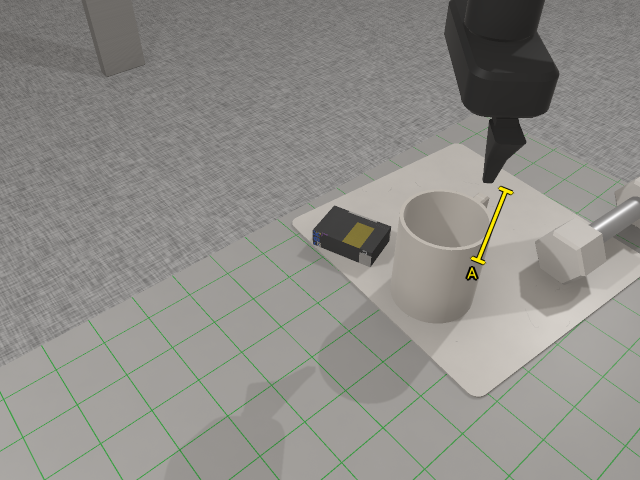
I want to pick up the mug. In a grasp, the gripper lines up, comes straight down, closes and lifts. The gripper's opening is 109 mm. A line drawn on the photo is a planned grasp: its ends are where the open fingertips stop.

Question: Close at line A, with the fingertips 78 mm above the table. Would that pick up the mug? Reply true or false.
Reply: false
